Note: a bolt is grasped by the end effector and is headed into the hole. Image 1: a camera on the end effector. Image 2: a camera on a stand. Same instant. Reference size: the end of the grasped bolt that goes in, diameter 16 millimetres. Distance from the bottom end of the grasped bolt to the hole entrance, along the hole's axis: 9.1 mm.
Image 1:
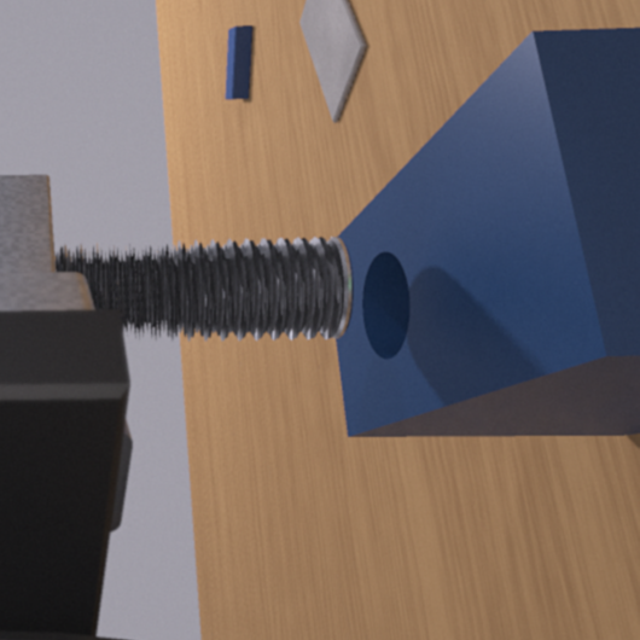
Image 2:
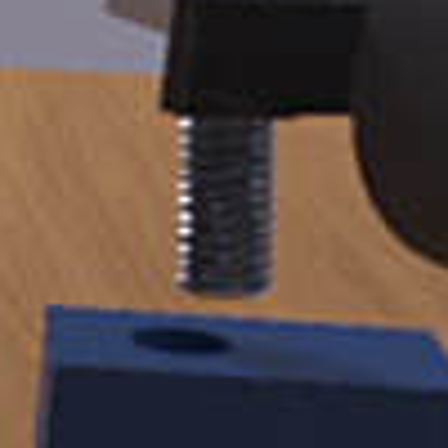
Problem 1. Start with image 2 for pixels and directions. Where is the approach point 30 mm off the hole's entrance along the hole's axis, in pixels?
x=200, y=162
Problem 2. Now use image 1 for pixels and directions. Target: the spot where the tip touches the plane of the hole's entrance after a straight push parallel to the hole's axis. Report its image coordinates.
x=400, y=286
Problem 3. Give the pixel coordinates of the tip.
x=339, y=287
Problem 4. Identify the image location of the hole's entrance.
x=384, y=305
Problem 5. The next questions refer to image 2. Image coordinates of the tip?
x=224, y=288
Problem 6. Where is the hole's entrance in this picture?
x=181, y=341
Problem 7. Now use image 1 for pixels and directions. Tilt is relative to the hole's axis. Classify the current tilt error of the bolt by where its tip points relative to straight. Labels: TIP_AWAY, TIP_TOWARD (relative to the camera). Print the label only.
TIP_TOWARD
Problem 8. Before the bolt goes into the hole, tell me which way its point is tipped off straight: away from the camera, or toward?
Toward
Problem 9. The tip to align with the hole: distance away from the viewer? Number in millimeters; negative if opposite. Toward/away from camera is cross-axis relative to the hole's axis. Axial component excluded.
5.6
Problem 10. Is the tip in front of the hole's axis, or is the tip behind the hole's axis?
in front
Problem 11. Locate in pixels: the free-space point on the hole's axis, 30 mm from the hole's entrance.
x=192, y=308
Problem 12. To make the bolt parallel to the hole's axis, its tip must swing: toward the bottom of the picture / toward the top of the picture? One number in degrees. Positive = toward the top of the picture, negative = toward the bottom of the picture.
0
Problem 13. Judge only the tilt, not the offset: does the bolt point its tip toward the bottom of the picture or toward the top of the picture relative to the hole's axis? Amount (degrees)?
0°
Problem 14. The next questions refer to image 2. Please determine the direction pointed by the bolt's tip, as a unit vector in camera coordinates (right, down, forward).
[0.03, 0.95, 0.30]
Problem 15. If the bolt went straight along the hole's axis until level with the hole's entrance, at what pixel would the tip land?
x=218, y=342
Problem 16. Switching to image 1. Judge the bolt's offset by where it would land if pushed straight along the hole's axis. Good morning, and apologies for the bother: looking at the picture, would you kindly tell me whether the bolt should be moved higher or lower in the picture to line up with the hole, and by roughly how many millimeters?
Lower, by 2.8 mm
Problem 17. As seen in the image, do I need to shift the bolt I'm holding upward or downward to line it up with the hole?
downward
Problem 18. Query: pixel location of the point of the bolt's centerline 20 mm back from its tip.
x=203, y=290
